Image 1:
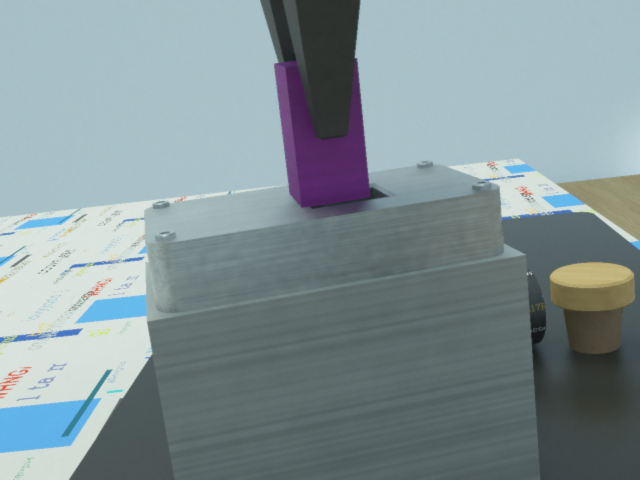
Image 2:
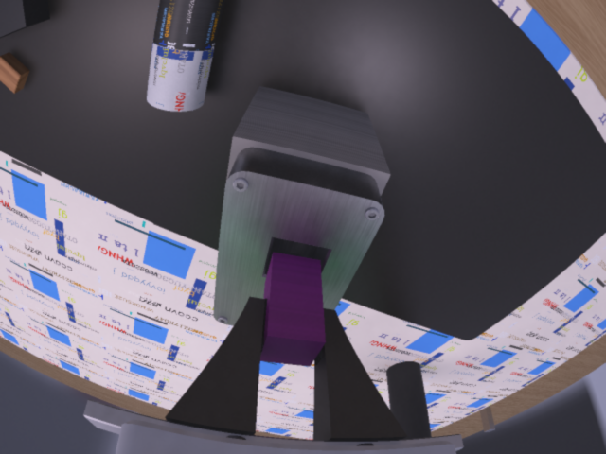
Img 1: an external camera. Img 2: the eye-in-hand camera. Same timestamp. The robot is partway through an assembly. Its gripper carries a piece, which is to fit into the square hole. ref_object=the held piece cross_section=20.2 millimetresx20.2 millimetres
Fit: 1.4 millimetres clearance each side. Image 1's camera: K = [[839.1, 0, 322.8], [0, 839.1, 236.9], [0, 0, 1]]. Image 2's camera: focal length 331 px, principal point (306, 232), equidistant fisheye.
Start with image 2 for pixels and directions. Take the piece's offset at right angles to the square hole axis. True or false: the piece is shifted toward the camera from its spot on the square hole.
False

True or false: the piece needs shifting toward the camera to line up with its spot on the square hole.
True

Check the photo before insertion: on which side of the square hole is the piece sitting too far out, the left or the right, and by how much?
The left, 1.3 mm

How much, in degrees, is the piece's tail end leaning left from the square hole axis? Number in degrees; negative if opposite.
-2

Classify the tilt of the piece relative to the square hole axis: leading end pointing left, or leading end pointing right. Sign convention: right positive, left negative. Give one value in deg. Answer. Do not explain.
-2
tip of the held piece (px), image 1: (328, 195)
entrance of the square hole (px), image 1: (345, 195)
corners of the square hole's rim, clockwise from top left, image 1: (300, 195), (372, 183), (393, 195), (315, 207)
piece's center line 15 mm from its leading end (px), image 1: (323, 145)
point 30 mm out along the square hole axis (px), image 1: (333, 93)
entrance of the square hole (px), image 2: (295, 263)
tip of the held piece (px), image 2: (291, 271)
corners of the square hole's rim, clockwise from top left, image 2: (273, 239), (329, 250), (314, 285), (264, 275)
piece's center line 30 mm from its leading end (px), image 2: (290, 330)
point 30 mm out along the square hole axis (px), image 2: (291, 322)
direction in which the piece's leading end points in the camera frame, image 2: [-0.02, -0.66, 0.75]
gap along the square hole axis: 0.6 mm
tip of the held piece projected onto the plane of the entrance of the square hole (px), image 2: (291, 270)
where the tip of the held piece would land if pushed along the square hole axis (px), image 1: (328, 197)

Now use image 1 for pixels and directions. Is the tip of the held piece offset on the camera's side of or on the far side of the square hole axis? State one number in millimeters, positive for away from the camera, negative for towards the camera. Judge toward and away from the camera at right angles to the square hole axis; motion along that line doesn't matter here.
-0.5
